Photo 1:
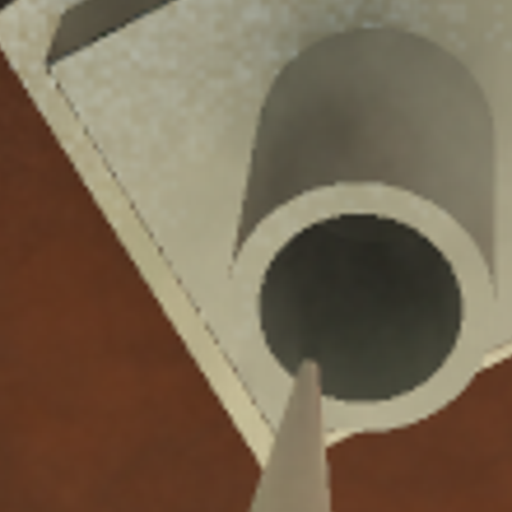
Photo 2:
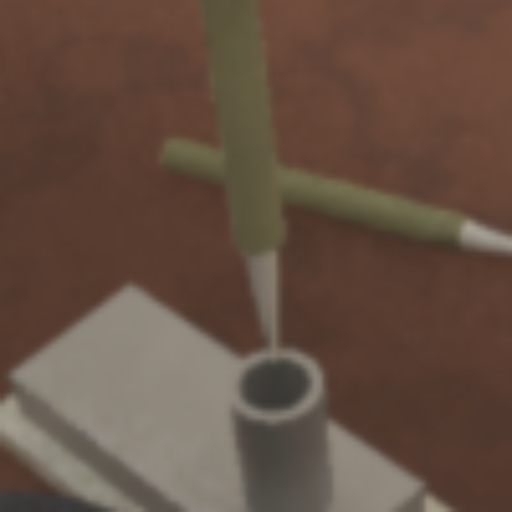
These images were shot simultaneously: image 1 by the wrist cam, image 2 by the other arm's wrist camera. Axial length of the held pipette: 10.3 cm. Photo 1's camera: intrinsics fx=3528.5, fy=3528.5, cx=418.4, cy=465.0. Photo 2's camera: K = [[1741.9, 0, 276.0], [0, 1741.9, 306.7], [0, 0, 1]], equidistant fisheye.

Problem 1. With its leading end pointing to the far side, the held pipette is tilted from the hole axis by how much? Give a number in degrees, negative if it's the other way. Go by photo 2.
0
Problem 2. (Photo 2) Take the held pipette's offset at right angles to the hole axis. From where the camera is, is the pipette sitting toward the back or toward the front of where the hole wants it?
front
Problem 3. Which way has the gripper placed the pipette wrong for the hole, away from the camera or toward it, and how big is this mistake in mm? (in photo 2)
Toward the camera, 2.7 mm.
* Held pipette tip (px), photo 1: (308, 368)
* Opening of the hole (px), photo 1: (360, 309)
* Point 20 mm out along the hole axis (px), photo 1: (348, 445)
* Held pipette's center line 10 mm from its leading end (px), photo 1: (300, 439)
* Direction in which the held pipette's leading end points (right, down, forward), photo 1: [0.02, -0.42, 0.91]
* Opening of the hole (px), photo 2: (274, 384)
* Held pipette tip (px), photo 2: (274, 359)
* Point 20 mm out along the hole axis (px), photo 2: (264, 303)
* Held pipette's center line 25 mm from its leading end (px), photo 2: (260, 251)
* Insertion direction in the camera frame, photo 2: [0.09, 0.69, 0.71]
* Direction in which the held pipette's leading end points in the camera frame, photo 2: [0.09, 0.69, 0.71]
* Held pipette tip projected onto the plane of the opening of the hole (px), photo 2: (279, 395)
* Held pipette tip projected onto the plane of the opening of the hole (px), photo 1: (316, 309)
